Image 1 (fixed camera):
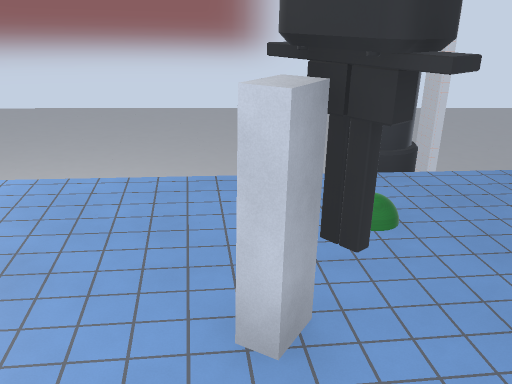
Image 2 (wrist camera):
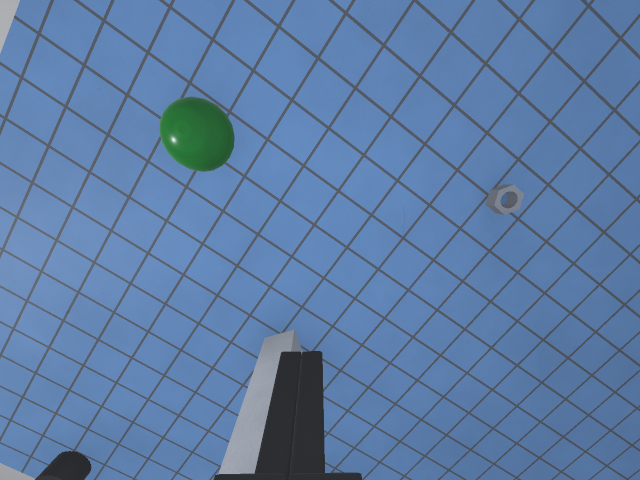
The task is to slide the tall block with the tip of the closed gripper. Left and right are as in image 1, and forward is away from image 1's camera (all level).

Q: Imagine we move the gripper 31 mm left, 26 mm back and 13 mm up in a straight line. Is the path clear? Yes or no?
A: No
